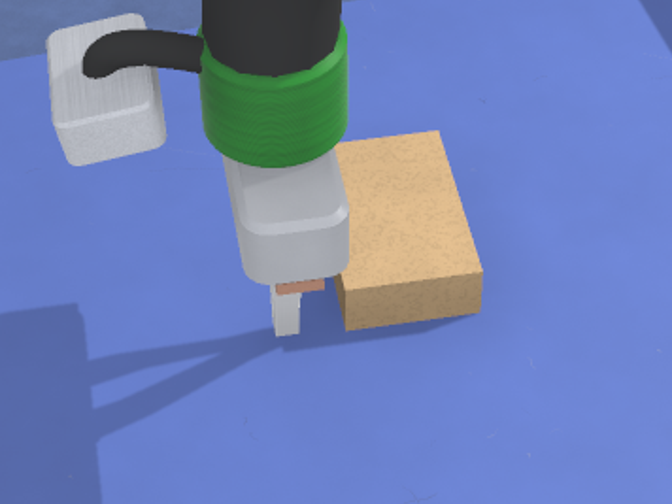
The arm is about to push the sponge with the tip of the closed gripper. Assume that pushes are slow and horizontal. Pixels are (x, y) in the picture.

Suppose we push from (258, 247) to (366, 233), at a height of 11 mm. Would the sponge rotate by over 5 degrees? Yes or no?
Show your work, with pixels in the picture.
In the picture, it goes mostly right.
The center of mass is at (393, 227).
The push's line passes through the center of mass.
Pushing right, through the center of mass, slides it with almost no turn.
Answer: No
